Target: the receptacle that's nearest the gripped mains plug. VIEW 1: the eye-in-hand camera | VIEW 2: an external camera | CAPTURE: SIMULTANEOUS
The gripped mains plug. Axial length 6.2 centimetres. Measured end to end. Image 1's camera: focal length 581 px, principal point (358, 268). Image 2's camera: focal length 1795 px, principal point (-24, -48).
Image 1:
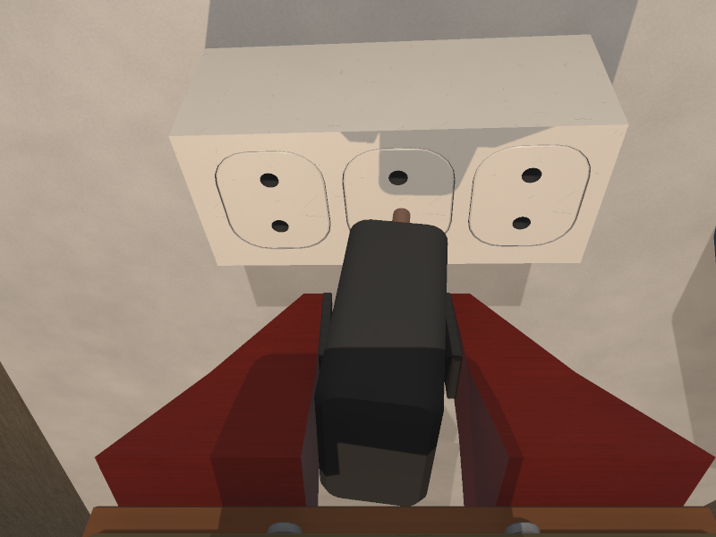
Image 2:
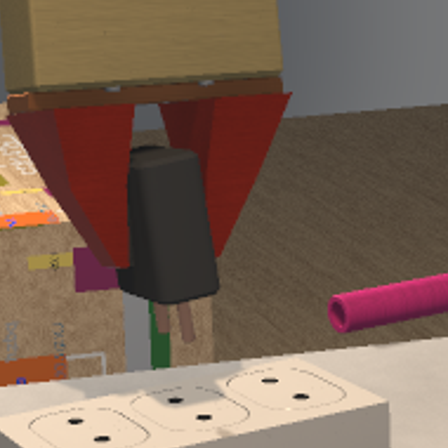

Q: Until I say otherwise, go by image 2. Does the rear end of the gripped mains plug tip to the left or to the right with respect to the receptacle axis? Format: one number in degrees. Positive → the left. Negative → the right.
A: 7
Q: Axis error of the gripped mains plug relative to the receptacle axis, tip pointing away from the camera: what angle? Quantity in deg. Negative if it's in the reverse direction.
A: -4
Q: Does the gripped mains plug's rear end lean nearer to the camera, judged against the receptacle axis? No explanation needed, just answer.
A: no
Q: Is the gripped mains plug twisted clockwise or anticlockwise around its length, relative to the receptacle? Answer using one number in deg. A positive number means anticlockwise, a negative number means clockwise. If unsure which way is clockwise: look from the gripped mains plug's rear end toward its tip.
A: -4
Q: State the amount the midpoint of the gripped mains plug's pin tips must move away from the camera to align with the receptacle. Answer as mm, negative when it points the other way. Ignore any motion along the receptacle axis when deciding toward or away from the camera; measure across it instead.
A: -6.2
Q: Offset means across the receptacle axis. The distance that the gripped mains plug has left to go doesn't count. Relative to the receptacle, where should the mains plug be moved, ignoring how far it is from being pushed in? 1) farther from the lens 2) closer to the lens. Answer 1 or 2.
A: 2
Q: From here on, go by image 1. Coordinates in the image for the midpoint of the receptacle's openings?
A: (398, 202)
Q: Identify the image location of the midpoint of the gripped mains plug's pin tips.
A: (399, 242)
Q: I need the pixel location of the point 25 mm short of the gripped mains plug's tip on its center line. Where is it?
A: (391, 311)
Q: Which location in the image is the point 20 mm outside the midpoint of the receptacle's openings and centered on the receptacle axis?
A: (398, 252)
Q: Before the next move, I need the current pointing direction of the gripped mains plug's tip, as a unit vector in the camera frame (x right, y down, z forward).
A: [0.13, -0.68, 0.72]
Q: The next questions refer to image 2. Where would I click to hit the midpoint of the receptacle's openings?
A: (189, 408)
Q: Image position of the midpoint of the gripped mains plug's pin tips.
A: (176, 336)
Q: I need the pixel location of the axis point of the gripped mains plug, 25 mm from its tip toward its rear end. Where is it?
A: (164, 263)
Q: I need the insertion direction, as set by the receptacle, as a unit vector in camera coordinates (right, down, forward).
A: [0.05, 0.99, 0.09]
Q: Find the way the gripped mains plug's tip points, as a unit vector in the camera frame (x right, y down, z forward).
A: [0.17, 0.99, 0.01]
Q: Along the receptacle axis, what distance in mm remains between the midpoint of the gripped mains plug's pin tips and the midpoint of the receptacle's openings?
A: 22.6 mm
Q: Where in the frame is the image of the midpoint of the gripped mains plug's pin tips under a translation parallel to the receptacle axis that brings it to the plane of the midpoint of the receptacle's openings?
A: (179, 402)
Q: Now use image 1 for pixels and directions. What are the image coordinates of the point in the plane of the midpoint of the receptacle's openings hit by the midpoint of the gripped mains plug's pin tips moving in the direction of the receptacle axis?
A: (399, 184)
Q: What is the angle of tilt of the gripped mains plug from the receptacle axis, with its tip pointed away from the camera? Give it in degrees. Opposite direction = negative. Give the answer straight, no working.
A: 7
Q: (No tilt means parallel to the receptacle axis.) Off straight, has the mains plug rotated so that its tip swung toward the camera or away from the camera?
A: Away from the camera
